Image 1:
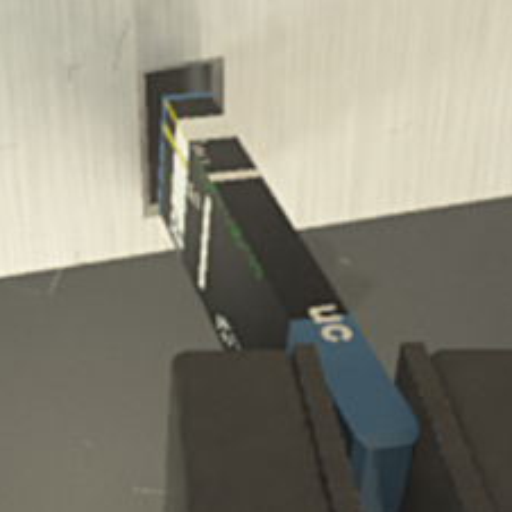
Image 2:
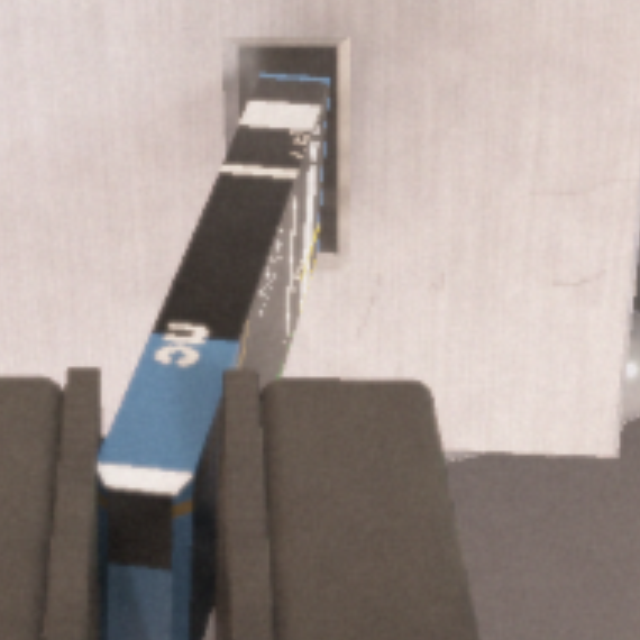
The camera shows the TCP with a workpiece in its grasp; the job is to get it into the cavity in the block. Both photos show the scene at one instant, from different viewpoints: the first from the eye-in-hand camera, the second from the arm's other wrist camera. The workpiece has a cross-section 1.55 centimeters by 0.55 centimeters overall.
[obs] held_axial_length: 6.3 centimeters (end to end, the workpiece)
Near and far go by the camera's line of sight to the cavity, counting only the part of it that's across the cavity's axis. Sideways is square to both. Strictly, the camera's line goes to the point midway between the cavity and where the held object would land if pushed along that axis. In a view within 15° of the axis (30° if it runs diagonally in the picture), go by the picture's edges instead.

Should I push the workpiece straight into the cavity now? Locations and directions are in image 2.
Not yet. Twist the workpiece 4° anticlockwise, as seen from its back end. Then slide it straight in.
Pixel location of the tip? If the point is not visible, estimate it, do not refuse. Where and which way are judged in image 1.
(181, 150)
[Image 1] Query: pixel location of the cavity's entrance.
(182, 140)
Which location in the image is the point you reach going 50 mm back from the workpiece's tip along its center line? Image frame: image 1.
(324, 411)
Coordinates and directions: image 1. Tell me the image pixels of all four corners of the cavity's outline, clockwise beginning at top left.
(146, 76), (214, 66), (215, 199), (151, 209)
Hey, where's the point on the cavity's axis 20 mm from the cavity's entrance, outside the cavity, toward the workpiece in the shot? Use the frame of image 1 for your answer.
(226, 224)
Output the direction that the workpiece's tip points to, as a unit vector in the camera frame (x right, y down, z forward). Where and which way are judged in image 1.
[-0.18, -0.59, 0.79]
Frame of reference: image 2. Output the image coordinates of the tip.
(291, 163)
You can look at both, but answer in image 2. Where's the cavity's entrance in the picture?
(287, 157)
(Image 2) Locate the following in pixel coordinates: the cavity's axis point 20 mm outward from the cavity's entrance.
(253, 262)
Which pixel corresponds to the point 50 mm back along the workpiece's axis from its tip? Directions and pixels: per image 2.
(180, 476)
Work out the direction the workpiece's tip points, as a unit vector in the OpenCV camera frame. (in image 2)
[0.22, -0.59, 0.78]
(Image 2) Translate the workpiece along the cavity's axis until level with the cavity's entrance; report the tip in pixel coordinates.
(294, 154)
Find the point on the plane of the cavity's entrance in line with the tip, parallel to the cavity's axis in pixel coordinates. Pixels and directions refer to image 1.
(177, 143)
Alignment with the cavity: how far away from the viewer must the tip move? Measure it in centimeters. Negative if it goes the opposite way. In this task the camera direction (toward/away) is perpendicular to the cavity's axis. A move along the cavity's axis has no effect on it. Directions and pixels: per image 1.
0.0
